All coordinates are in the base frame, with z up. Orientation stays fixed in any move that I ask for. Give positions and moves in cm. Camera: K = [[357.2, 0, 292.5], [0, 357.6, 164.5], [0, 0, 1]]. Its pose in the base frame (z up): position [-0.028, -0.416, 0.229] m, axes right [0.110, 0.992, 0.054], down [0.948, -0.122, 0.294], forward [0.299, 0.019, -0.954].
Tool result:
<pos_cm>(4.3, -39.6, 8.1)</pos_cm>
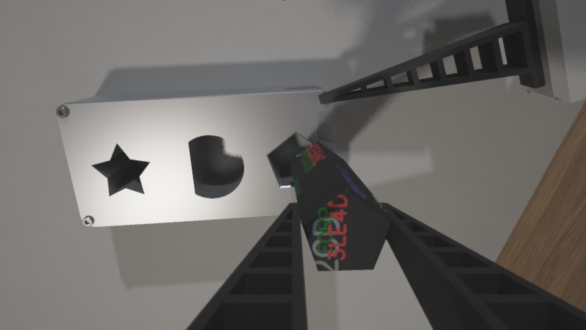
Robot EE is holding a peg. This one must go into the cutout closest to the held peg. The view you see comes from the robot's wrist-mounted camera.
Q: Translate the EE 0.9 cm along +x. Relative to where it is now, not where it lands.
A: (0.9, 0.0, 0.0)

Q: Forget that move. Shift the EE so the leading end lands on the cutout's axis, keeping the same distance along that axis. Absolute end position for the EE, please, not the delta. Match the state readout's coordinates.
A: (3.8, -40.8, 8.1)
